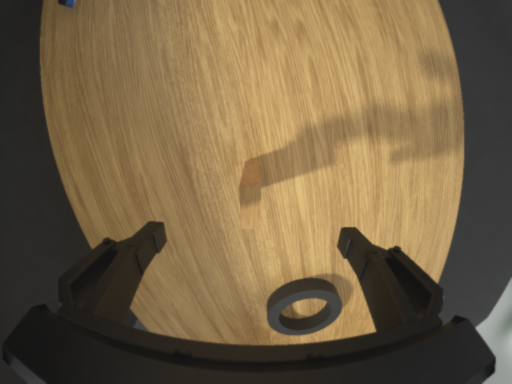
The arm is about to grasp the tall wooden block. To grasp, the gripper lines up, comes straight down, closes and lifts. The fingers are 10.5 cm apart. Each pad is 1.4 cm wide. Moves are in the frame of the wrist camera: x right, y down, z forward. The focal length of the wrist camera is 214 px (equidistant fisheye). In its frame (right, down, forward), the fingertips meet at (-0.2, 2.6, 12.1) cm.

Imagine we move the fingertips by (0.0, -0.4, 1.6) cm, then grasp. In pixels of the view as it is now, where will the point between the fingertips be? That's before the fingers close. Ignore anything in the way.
(252, 225)

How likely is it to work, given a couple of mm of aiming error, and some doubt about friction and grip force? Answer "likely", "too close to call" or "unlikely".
unlikely

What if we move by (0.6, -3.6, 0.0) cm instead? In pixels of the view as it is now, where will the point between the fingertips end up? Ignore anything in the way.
(263, 174)

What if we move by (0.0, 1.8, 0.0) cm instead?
(252, 265)
